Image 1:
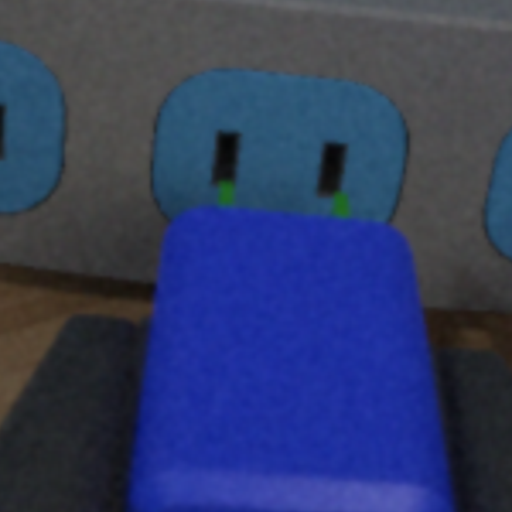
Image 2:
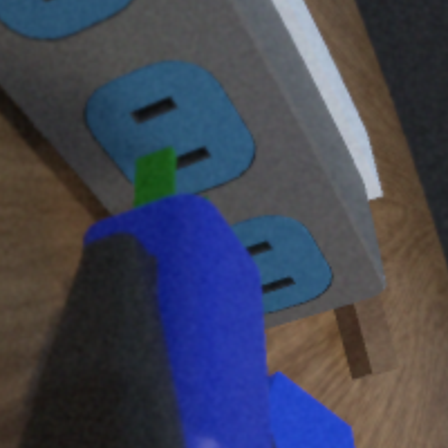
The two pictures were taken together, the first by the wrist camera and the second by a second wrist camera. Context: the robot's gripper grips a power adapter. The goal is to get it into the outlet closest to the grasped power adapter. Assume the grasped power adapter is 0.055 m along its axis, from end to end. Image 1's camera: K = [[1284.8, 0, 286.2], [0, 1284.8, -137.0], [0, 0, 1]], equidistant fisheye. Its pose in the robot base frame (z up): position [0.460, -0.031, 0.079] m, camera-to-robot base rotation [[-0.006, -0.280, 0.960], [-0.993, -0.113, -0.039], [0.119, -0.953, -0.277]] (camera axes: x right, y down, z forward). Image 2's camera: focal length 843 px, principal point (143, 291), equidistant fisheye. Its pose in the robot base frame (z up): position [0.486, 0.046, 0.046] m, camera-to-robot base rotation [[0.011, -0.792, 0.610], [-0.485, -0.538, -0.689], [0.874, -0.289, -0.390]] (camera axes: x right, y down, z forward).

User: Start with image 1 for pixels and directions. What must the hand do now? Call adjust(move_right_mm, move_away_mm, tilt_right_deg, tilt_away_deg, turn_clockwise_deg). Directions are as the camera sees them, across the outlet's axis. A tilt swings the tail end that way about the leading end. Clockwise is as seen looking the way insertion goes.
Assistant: adjust(-0.3, 0.2, 0, -1, 0)
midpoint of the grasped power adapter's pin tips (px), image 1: (281, 209)
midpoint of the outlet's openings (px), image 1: (278, 165)
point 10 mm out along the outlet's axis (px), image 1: (278, 208)
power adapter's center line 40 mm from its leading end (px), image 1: (282, 454)
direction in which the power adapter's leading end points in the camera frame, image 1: [-0.01, -0.30, 0.96]
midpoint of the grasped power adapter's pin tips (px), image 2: (174, 178)
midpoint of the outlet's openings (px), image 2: (171, 135)
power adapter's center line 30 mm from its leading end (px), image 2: (173, 332)
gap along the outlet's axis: 10.5 mm
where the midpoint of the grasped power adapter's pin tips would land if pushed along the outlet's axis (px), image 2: (173, 135)
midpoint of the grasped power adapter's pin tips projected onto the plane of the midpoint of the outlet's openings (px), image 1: (281, 164)
